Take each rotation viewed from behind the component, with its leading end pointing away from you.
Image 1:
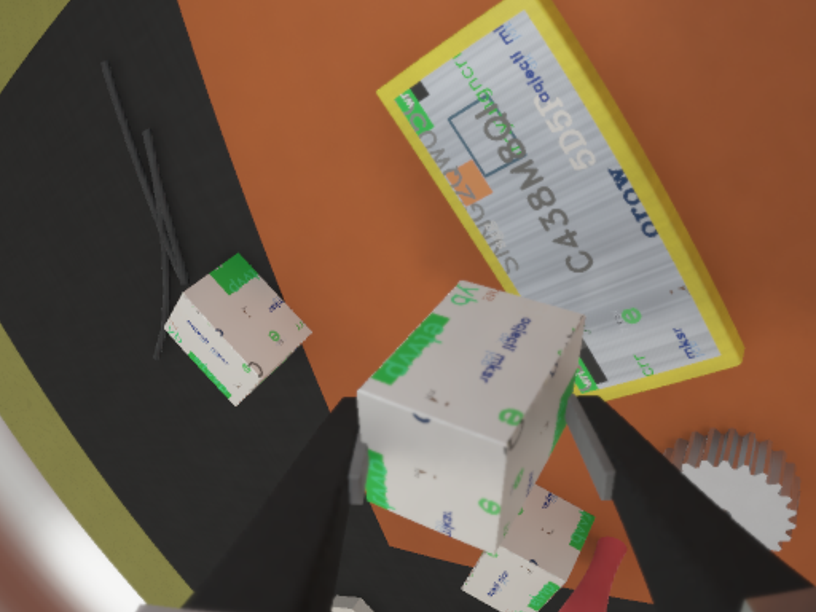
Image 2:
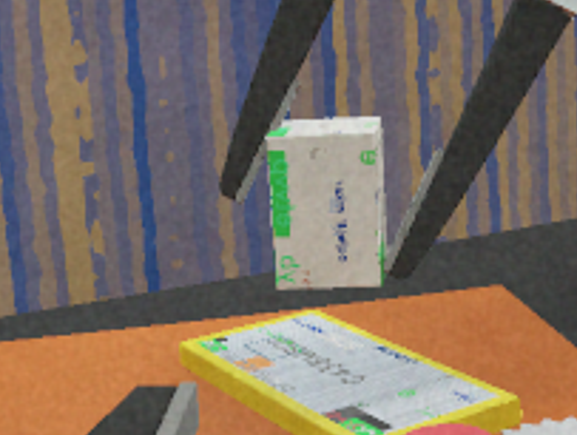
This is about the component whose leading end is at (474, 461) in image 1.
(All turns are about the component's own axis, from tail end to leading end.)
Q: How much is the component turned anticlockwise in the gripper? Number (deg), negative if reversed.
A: -28.4

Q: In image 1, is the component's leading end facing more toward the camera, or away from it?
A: away
